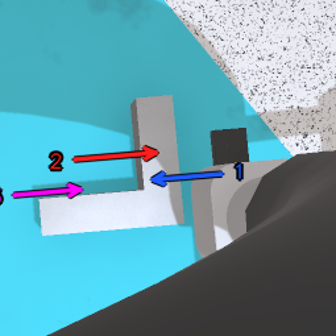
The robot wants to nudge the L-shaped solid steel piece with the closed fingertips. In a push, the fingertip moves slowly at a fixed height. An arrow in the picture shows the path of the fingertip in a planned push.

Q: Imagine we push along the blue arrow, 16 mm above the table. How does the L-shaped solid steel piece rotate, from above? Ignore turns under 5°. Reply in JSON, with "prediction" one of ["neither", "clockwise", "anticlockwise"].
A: {"prediction": "neither"}
